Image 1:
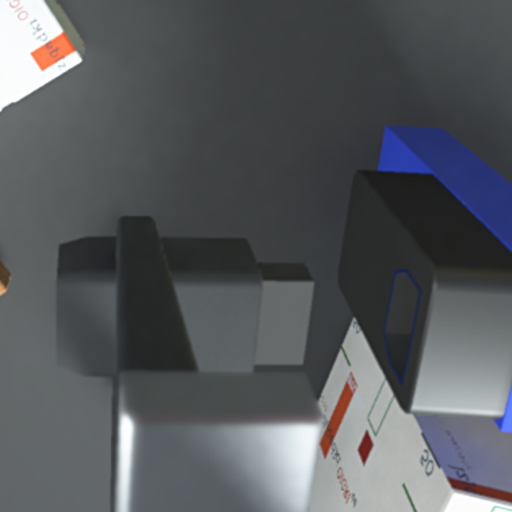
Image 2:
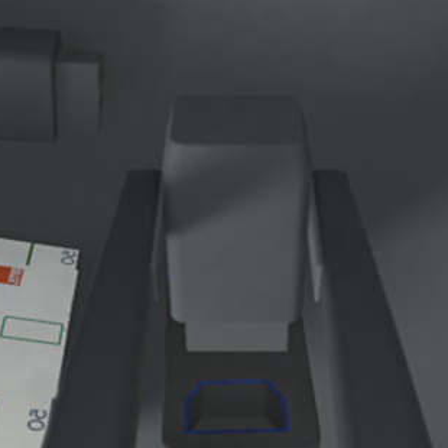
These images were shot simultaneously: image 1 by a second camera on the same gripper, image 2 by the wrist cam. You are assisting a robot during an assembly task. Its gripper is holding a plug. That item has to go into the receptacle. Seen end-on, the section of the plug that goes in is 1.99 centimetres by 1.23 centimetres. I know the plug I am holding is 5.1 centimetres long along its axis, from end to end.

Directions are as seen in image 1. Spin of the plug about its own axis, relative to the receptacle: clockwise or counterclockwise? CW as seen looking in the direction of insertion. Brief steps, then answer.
Across its tip, its midline runs from (296, 346) to (306, 265)
Matched to the receptacle, that would run from (296, 348) to (306, 264)
So it's rolled about 3° clockwise
Answer: Clockwise
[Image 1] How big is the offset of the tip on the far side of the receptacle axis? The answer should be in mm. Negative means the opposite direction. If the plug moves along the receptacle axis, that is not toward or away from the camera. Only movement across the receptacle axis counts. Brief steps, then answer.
Image 1: tip at (301, 307), receptacle at (399, 320)
Image 2: tip at (236, 329), receptacle at (235, 405)
Let g be the gap along the axis, d the offset away from image 1's camera, and s the offset downward in image 1
s ≈ -1.4 mm
In image 1 it looks 19.3 mm out along the axis: 0.94 g + 0.34 d = 19.3
In image 2 it looks -0.3 mm across the axis (right is positive): -0.56 d - 0.83 s = -0.3
Solving: g = 19.6 mm, d = 2.6 mm
Answer: 2.6
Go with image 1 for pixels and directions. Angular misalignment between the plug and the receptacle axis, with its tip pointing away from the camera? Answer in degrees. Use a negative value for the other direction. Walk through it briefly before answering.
If it were straight, the plug would be seen about 76° from end-on
It's seen about 75° from end-on
Its back end leans 76 - 75 = 1° toward the camera, so its tip points away from the camera
Answer: 1
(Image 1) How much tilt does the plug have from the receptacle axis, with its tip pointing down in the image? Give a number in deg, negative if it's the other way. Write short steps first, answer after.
Tip at (301, 307)
50 mm back along its center line: (64, 305)
If it were straight, that would be at (64, 293)
The difference has a component of 11.8 px down in the image
At about 4.85 px/mm, that's 11.8 / 4.85 = 2.4 mm
Its back end leans asin(2.4 / 50) = 3° that way, so its tip points up in the image
Answer: -3
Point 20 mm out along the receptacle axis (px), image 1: (302, 314)
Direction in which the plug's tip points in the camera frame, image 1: [1.00, 0.01, 0.02]
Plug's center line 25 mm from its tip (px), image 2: (236, 236)
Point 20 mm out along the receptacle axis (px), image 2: (237, 338)
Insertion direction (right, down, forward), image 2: [-0.02, 0.84, 0.55]
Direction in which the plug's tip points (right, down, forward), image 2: [0.00, 0.81, 0.59]
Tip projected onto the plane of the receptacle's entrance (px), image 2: (234, 395)
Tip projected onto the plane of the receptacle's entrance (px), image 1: (395, 312)
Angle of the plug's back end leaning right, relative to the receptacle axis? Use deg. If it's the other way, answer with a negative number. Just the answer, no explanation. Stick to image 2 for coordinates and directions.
-1
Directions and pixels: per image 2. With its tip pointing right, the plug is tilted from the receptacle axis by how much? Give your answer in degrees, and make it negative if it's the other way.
1
